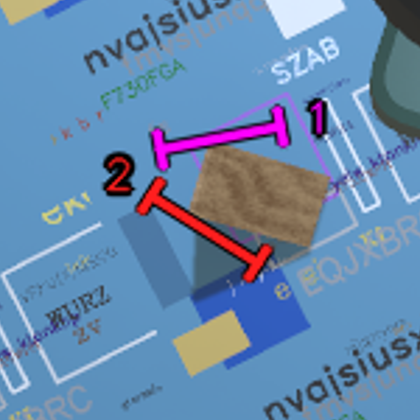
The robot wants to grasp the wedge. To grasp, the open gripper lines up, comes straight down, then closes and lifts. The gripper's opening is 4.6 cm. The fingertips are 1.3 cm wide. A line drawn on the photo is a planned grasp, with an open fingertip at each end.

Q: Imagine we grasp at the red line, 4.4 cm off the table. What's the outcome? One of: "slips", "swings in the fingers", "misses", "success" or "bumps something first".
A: misses
